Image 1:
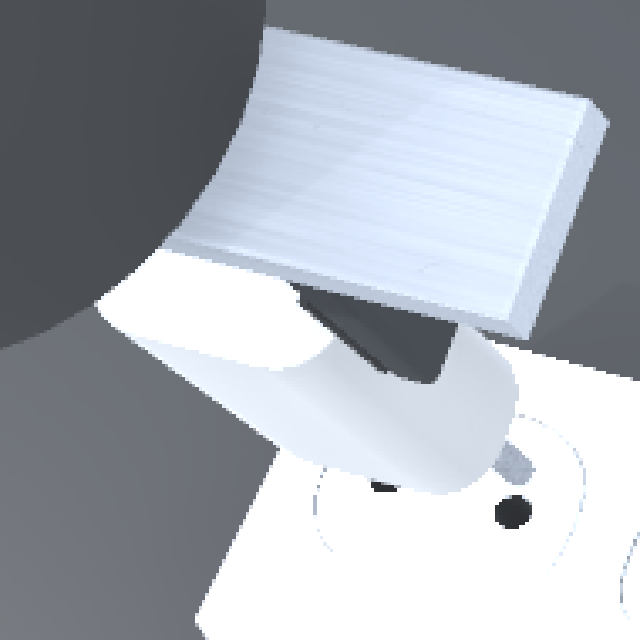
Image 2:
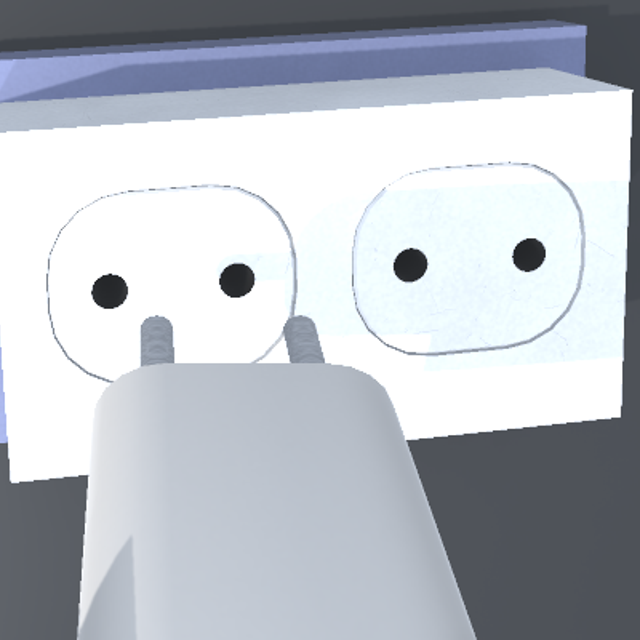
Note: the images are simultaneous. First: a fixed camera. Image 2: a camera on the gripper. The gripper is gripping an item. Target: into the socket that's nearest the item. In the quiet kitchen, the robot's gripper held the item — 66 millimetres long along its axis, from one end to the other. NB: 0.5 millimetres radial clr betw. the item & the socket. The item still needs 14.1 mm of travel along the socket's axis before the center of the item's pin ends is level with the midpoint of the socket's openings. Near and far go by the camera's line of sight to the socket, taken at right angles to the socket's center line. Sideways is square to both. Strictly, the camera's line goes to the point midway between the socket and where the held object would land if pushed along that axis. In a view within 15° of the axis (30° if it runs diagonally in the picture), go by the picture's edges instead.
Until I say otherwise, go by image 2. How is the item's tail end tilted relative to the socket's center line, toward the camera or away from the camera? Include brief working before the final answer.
If it were straight, the item would be seen about 26° from end-on
It's seen about 37° from end-on
Its tail end leans 37 - 26 = 11° away from the camera, so its tip points toward the camera
Answer: away
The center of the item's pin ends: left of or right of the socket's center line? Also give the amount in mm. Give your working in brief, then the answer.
Tip at (227, 326), socket at (173, 285)
Gap along the axis ≈ 14.1 mm
Pushed straight in, it lands at (208, 287)
Its miss has a component of 30.5 px right
Scale that way ≈ 6.77 px/mm
Offset = 30.5 / 6.77 = 4.5 mm
Answer: right, 4.5 mm
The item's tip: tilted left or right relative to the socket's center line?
right
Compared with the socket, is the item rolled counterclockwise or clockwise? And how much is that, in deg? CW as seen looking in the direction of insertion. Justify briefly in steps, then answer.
Across its tip, its midline runs from (140, 326) to (314, 326)
Matched to the socket, that would run from (140, 328) to (314, 324)
So it's rolled about 2° clockwise
Answer: clockwise, 2°
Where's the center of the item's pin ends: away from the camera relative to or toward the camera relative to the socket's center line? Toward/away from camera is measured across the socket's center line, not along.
away
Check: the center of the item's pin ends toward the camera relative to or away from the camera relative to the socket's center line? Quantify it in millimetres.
away, 2.5 mm
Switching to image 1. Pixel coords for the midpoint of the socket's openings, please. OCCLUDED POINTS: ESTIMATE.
(450, 494)
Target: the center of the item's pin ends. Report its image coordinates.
(459, 456)
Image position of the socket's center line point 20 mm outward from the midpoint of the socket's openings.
(416, 419)
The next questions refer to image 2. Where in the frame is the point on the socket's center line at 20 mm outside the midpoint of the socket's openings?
(197, 344)
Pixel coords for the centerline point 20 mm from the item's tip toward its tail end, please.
(242, 436)
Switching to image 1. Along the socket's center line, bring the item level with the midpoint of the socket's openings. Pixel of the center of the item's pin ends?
(482, 508)
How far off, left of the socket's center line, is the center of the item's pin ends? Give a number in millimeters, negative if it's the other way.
-3.2
